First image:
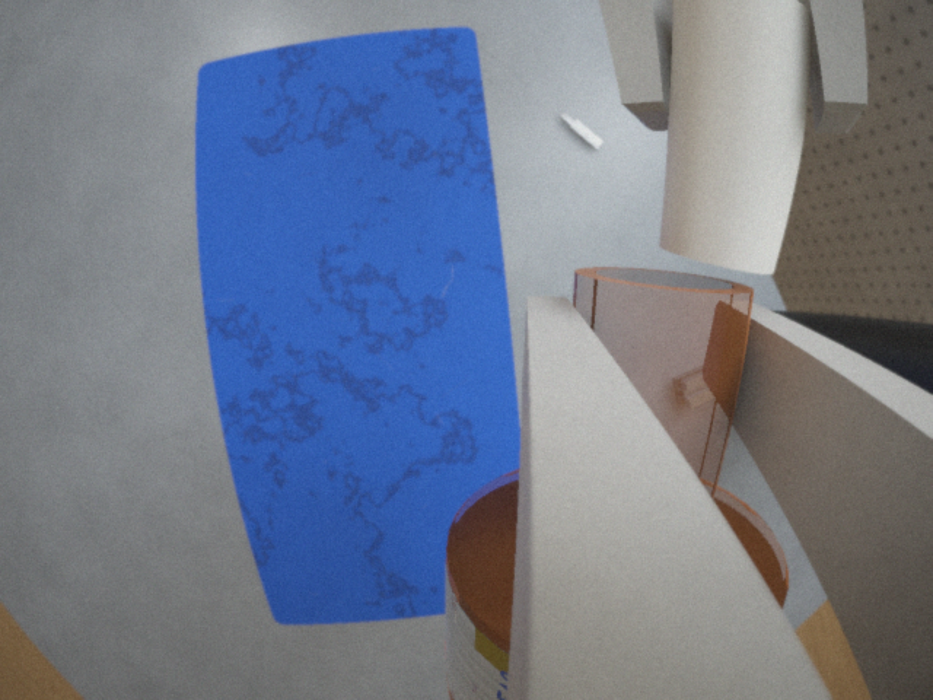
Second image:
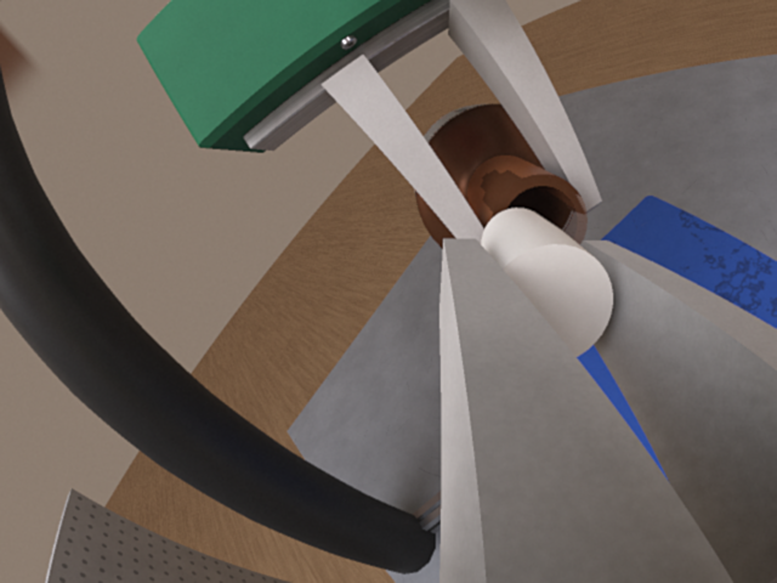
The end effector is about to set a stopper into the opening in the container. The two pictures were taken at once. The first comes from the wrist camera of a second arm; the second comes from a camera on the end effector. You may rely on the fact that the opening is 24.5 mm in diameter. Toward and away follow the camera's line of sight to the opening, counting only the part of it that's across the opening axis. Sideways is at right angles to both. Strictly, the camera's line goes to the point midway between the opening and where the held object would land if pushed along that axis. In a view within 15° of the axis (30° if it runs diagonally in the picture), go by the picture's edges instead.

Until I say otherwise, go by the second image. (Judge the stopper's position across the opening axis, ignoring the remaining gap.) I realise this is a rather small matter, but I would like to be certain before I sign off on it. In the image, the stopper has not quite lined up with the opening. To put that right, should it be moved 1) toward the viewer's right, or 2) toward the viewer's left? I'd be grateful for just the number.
1

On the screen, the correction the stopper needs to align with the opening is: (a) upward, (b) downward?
(a) upward

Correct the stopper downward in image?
No

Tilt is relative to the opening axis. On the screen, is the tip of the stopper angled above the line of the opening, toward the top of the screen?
No

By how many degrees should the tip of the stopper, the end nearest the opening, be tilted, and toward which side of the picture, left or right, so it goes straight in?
6.6° to the left

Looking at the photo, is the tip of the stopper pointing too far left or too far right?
It's pointing too far right.

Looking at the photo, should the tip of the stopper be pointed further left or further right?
It should be pointed further left.
